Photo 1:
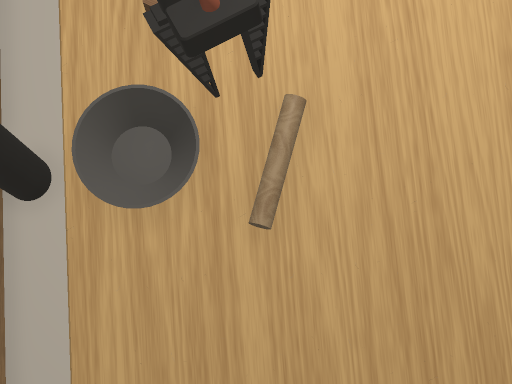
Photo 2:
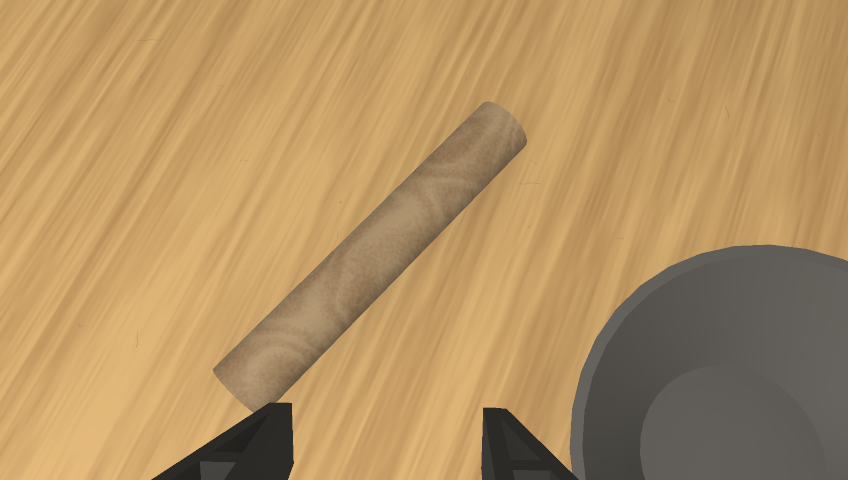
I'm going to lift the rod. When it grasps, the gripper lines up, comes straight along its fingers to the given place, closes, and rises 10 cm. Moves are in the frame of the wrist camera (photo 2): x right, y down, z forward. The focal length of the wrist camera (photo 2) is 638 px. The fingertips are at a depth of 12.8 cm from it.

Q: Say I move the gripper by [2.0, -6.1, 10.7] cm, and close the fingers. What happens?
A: A finger hits the rod on the way in.

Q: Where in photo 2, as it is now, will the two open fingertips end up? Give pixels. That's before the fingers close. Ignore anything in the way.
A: [406, 180] and [510, 181]

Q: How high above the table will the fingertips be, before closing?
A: 1.4 cm

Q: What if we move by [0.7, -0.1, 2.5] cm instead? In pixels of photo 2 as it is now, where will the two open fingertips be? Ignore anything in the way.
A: [343, 399] and [502, 403]

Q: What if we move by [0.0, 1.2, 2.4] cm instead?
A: [313, 454] and [473, 458]
